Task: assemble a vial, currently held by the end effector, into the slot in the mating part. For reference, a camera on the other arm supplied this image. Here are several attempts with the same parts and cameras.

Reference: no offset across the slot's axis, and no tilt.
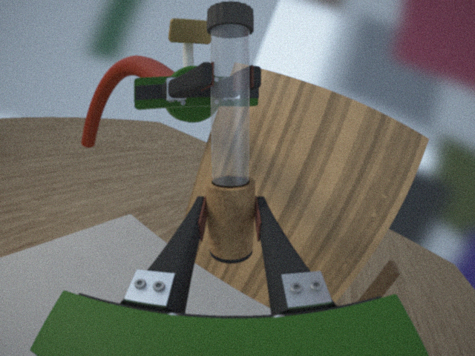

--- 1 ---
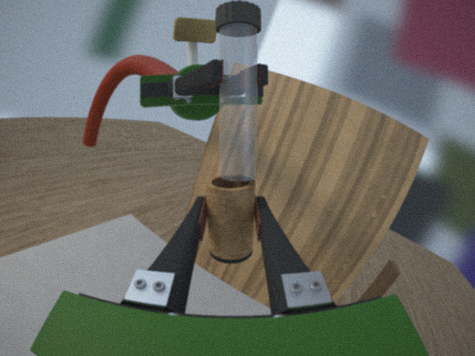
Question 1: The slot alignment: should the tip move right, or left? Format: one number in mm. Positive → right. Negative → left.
-5.0

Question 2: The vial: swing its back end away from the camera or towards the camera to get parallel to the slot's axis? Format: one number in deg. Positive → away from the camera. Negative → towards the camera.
0
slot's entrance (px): [230, 181]
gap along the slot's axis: 2.2 mm

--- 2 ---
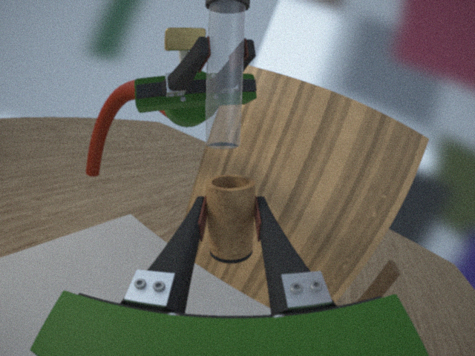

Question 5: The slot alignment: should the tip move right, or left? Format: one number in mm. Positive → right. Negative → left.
+4.9

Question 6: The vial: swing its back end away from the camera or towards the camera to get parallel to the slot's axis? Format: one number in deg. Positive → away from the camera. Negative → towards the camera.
+6
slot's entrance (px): [230, 181]
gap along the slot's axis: 21.6 mm

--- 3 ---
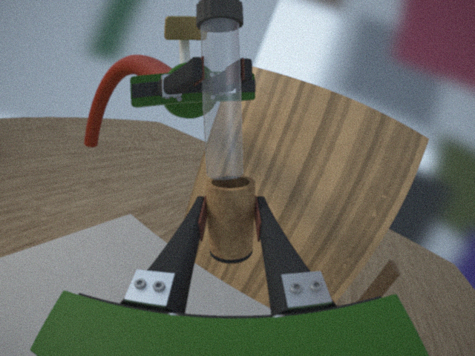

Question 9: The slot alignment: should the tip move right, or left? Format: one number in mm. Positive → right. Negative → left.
+3.5

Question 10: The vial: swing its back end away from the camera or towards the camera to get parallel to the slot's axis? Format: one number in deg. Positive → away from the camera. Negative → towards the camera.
+1
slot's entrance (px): [230, 181]
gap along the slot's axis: 4.2 mm
